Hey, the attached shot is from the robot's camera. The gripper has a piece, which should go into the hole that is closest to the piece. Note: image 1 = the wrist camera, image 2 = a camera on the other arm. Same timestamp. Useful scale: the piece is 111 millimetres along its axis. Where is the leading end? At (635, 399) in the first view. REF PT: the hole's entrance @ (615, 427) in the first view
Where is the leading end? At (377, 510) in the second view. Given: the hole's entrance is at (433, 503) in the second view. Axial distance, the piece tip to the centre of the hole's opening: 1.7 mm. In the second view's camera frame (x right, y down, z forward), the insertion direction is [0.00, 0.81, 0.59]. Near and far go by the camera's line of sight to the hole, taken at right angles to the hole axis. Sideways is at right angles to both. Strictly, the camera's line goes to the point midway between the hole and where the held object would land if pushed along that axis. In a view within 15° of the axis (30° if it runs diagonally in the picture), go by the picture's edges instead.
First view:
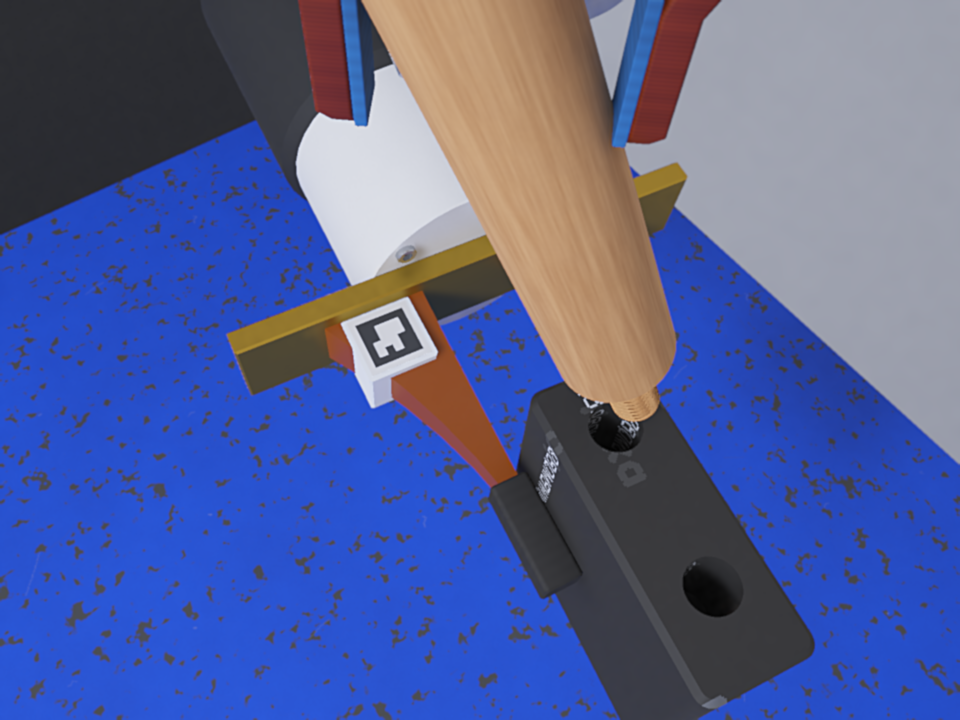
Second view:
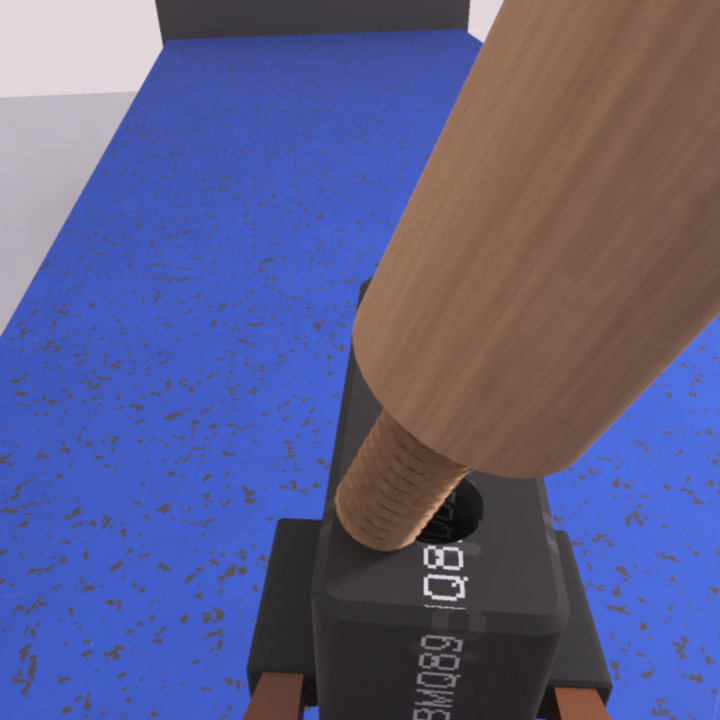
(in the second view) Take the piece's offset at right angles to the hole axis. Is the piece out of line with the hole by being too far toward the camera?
Yes
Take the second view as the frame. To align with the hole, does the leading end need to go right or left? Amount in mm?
Right, 6 mm
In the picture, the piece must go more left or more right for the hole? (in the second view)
More right
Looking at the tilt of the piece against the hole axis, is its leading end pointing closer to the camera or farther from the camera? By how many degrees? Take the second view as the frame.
Farther, 7°
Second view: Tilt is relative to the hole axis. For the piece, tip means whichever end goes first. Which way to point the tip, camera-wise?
Toward the camera.
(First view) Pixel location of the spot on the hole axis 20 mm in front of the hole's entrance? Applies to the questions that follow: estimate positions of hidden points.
(636, 378)
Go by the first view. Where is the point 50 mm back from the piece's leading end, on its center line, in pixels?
(582, 266)
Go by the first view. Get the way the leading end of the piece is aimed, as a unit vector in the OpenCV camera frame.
[0.32, 0.45, 0.84]
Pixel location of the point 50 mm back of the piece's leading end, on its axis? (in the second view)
(697, 42)
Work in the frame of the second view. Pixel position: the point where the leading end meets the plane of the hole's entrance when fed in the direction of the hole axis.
(377, 521)
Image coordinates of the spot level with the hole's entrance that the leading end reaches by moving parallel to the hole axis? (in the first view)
(633, 403)
